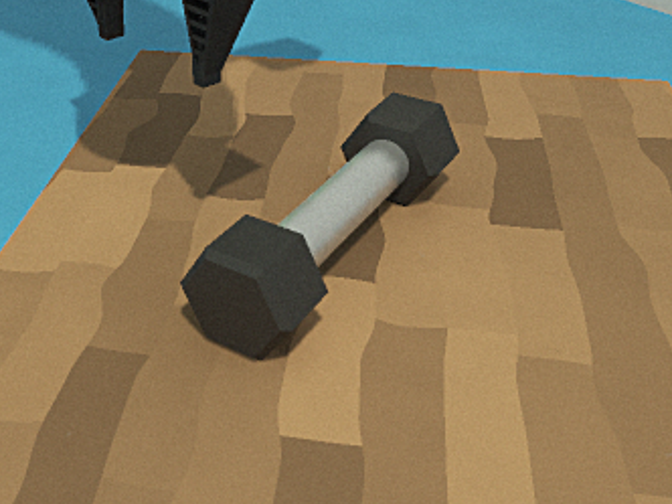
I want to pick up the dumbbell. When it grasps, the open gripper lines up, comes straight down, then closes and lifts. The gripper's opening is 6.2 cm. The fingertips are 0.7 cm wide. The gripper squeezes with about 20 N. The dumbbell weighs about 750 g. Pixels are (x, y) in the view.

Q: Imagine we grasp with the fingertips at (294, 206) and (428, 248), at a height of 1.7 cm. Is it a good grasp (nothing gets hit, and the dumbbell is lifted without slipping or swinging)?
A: Yes
